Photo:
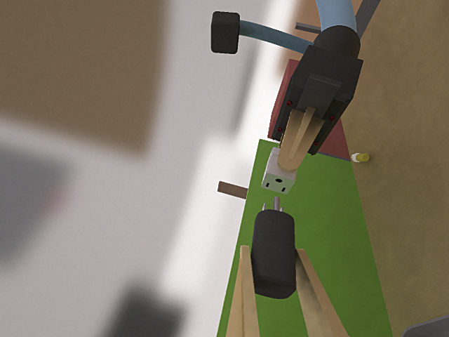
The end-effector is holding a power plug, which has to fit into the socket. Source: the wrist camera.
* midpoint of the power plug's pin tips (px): [274, 203]

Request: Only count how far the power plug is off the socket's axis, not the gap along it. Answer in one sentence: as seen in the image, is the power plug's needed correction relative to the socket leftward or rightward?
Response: Its needed correction is leftward.

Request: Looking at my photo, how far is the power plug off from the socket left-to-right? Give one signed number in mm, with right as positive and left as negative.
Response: +1.3 mm
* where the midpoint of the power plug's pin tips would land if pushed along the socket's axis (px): [278, 185]
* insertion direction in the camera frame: [0.31, -0.81, 0.50]
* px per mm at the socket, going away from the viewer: 0.7

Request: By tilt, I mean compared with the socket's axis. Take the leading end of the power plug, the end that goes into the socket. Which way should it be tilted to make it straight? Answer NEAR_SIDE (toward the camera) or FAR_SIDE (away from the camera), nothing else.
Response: NEAR_SIDE
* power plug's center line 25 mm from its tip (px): [273, 233]

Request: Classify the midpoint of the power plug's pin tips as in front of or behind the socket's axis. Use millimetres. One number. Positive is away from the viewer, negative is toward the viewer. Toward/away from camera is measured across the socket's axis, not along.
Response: 1.0

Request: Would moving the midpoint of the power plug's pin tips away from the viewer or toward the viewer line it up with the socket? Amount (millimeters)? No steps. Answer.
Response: 1.0 mm toward
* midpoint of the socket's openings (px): [277, 184]

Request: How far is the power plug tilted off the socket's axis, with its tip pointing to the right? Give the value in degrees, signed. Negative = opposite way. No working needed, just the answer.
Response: -7.1

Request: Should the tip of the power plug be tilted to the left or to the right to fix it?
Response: The tip should be tilted to the right.
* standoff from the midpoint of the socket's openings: 15.4 mm
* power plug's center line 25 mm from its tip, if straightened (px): [267, 236]
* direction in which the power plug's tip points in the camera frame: [0.20, -0.67, 0.71]
